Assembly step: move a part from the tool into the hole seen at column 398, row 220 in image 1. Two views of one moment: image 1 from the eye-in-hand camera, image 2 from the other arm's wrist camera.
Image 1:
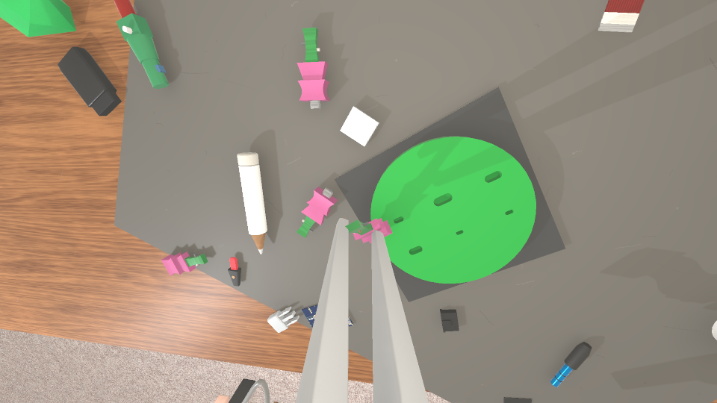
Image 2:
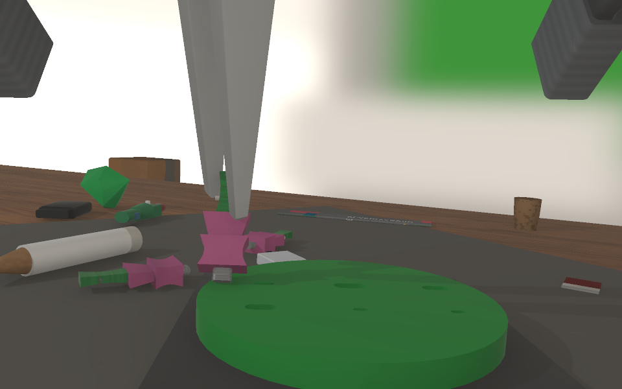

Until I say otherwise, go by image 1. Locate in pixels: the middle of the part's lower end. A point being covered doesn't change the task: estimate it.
(380, 232)

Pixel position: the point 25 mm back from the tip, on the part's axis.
(369, 230)

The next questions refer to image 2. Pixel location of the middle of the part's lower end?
(221, 281)

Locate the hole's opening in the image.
(263, 283)

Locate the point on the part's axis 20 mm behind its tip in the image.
(225, 239)

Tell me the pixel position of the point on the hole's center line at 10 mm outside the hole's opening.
(264, 261)

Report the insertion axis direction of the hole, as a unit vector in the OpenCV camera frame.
[-0.04, 0.99, 0.11]

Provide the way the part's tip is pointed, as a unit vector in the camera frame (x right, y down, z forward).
[0.00, 0.90, -0.44]

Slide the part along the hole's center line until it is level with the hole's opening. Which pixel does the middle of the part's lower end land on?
(221, 284)

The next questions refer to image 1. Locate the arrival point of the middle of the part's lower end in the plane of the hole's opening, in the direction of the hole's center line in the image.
(380, 231)

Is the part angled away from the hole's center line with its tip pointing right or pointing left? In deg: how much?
18° right

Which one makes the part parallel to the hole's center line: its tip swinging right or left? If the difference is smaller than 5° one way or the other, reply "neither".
left

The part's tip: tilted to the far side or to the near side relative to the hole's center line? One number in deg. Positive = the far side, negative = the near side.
28

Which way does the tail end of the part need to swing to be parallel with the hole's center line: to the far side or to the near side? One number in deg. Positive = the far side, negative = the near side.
28

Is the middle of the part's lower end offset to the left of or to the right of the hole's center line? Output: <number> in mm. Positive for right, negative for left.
-14

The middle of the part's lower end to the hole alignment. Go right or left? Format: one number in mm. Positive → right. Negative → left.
14

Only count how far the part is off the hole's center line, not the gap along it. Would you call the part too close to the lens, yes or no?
No

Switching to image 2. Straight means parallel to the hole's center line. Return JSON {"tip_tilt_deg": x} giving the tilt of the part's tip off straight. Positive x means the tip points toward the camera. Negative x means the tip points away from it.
{"tip_tilt_deg": 33}
